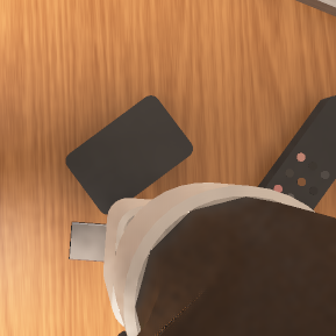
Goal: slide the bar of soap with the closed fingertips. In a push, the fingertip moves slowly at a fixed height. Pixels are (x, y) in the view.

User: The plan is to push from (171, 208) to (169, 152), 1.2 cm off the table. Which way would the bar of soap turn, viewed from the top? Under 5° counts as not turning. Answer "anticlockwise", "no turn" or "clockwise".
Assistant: anticlockwise

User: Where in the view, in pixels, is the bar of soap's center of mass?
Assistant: (127, 155)
